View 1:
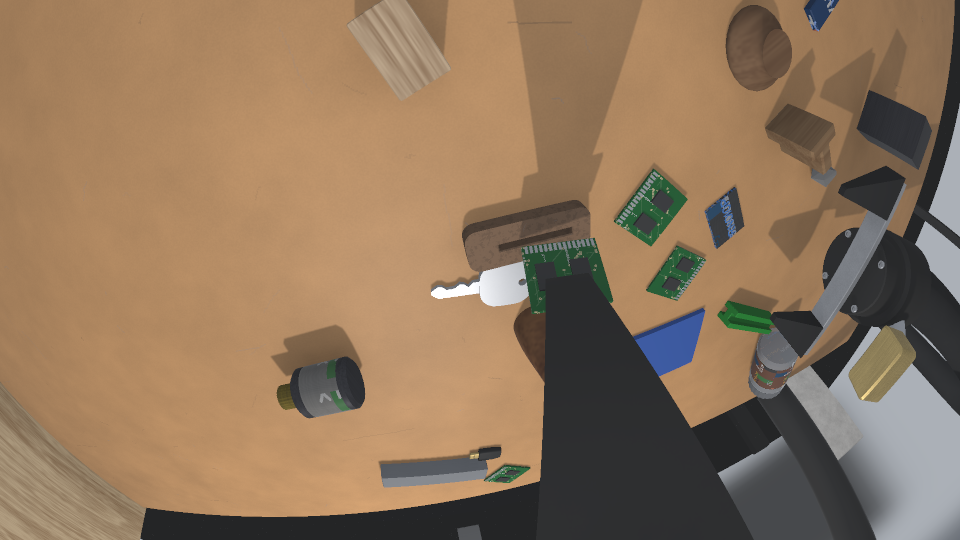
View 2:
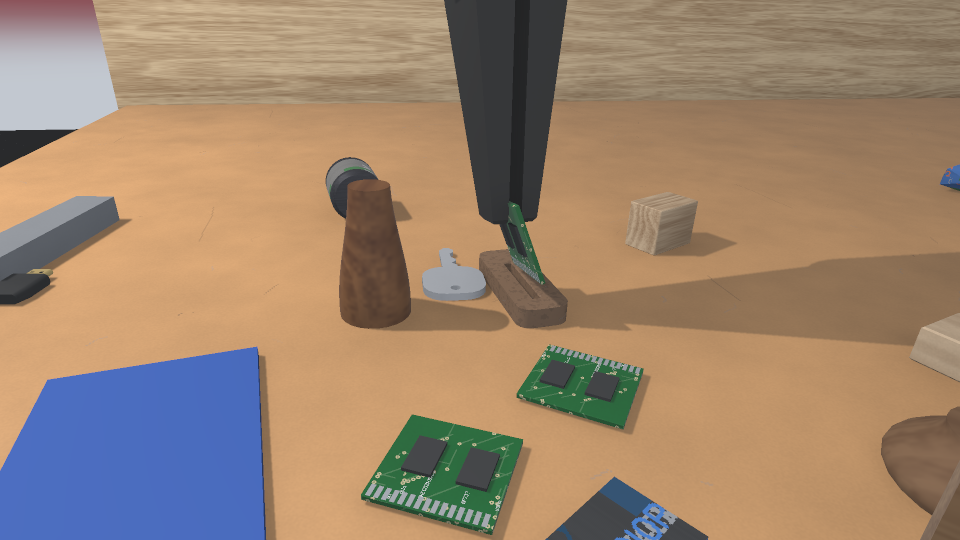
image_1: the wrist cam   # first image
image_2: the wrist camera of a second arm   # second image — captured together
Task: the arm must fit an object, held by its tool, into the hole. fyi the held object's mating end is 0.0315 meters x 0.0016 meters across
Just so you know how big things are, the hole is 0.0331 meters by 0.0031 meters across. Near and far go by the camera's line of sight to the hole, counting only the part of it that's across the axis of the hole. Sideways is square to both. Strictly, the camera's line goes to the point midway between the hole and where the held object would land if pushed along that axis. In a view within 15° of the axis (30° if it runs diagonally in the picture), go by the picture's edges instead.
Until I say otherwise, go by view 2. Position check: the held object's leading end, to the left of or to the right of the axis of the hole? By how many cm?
0.3 cm right
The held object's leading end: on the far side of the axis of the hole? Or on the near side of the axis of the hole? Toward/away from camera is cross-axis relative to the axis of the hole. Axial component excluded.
near side
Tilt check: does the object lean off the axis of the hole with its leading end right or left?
right
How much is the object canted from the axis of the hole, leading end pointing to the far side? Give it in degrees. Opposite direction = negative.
-1
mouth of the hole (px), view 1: x=536, y=239
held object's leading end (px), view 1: x=558, y=243
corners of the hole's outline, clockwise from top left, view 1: x=498, y=245, x=572, y=227, x=572, y=233, x=499, y=251
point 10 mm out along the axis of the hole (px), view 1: x=544, y=251
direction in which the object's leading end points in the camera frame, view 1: [-0.08, -0.83, 0.55]
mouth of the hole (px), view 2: x=521, y=279
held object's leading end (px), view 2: x=528, y=272
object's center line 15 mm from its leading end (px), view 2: x=516, y=237
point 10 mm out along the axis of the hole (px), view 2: x=522, y=255
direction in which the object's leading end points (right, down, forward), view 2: [0.34, 0.88, 0.34]
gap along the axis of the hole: 0.6 cm
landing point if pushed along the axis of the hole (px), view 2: x=527, y=287
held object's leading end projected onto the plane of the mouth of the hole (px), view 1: x=553, y=235
